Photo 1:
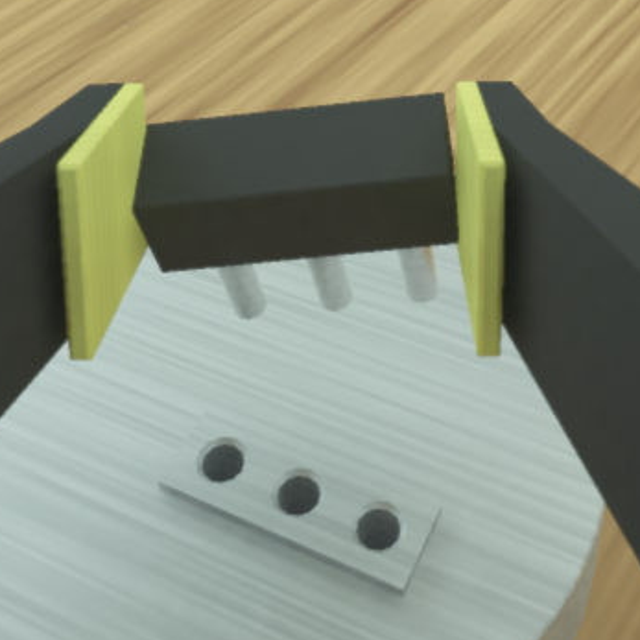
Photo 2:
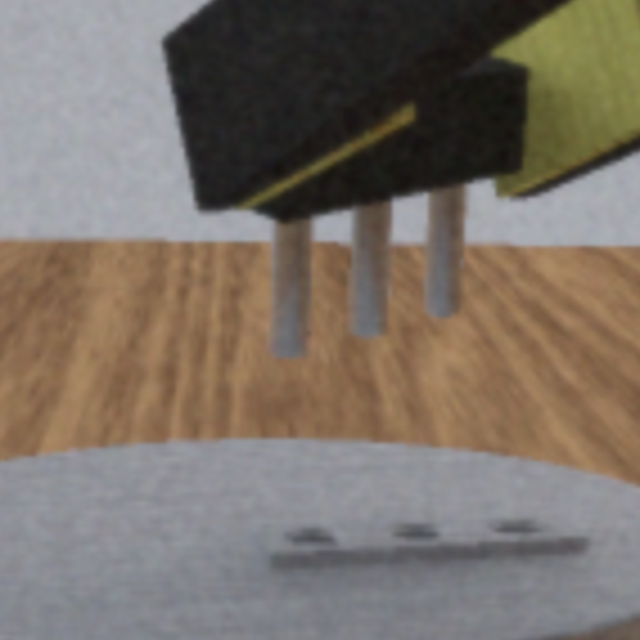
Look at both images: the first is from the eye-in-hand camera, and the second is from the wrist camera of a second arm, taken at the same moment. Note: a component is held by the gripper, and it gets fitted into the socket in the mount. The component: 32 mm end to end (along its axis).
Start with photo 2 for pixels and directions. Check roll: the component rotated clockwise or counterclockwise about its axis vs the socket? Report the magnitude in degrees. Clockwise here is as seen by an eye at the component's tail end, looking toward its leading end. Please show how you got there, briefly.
Across its leading end, its midline runs from (274, 355) to (455, 307)
Matched to the socket, that would run from (252, 338) to (479, 323)
So it's rolled about 25° counterclockwise
So: counterclockwise, 25°
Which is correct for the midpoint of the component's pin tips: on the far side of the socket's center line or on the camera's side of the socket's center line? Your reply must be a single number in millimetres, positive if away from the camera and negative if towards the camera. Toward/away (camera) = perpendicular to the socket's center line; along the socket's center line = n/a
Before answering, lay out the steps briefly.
Photo 2: leading end at (367, 330), socket at (417, 531)
Photo 1: leading end at (335, 296), socket at (298, 492)
Let g be the gap along the axis, d the offset away from photo 2's camera, and s the offset to the right in photo 2
s ≈ -6.5 mm
In photo 2 it looks 23.8 mm out along the axis: 0.97 g + 0.24 d = 23.8
In photo 1 it looks 7.6 mm across the axis (right is positive): 0.75 d + 0.66 s = 7.6
Solving: g = 20.6 mm, d = 15.9 mm
So: 15.9
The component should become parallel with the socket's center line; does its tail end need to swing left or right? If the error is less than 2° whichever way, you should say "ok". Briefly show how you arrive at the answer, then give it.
Leading end at (367, 330)
20 mm back along its center line: (373, 173)
If it were straight, that would be at (372, 166)
The difference has a component of 2.1 px right
At about 8.37 px/mm, that's 2.1 / 8.37 = 0.3 mm
Its tail end leans asin(0.3 / 20) = 1° that way, so its leading end points left
So: ok
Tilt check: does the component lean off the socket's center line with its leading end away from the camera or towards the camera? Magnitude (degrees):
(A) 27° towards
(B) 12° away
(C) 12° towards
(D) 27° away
B
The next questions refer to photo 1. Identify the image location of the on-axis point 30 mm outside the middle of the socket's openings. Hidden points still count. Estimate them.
(284, 346)
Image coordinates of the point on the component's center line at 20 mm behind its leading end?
(309, 209)
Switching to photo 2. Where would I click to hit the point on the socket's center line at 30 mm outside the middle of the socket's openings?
(425, 271)
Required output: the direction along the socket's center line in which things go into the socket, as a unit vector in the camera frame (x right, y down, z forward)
[-0.03, 1.00, 0.03]
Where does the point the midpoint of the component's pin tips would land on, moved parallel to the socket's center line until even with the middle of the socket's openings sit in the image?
(363, 498)
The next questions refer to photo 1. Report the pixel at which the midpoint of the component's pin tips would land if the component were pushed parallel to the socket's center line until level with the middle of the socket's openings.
(340, 391)
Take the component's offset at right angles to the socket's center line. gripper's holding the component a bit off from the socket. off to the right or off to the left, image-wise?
to the right
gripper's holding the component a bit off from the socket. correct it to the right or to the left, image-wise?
to the left
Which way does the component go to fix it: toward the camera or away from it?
Toward the camera, 15.6 mm.
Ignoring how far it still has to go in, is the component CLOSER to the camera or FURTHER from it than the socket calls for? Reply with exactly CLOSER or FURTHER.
FURTHER
